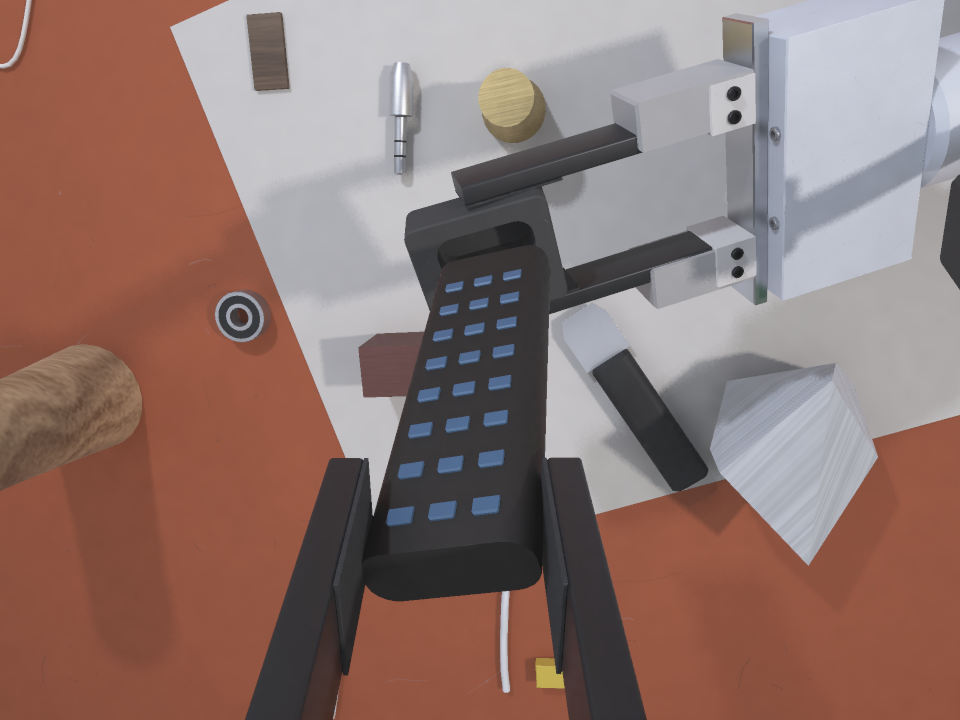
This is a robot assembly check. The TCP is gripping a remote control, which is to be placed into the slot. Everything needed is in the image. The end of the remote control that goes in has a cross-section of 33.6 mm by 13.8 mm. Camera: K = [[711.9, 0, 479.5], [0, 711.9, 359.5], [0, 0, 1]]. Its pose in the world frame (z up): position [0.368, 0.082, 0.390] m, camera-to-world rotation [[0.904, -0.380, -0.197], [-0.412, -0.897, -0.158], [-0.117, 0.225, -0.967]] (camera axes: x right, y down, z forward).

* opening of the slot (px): (486, 249)
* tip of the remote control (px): (494, 273)
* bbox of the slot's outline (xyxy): [437, 221, 535, 276]
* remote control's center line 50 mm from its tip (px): (479, 373)
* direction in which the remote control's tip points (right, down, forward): [0.09, -0.59, 0.80]
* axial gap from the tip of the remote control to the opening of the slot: 33 mm
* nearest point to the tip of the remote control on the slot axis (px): (492, 294)
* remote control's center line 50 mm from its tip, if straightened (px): (508, 365)
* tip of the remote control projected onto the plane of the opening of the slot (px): (488, 229)
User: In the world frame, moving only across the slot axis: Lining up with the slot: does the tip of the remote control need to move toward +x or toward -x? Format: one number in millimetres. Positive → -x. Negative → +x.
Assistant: 4
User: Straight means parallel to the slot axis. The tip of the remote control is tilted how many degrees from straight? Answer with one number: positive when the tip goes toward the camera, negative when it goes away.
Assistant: +2°
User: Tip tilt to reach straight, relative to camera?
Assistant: 2° away from the camera.
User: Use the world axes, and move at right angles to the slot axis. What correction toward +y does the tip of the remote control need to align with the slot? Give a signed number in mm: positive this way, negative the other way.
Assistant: -6
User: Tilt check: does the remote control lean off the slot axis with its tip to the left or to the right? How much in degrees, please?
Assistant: right, 9°
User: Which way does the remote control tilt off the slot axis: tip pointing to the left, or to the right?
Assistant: right
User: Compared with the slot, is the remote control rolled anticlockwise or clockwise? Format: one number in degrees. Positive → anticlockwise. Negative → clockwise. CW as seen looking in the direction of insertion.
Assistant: 1
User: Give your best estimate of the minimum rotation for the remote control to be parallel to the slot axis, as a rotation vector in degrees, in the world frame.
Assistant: [1, 8, 3]
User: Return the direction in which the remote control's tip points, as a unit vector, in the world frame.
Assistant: [0.15, 0.37, -0.92]
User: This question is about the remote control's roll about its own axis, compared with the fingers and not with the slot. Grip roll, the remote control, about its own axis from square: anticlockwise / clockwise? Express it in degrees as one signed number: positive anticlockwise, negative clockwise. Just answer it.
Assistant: 17
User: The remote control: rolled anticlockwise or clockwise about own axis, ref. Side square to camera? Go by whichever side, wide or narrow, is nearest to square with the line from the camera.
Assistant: anticlockwise
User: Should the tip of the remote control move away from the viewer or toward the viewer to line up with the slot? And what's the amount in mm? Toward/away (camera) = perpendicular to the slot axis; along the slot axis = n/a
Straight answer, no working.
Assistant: away, 7 mm
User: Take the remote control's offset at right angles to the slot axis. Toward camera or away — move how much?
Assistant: 7 mm away from the camera.
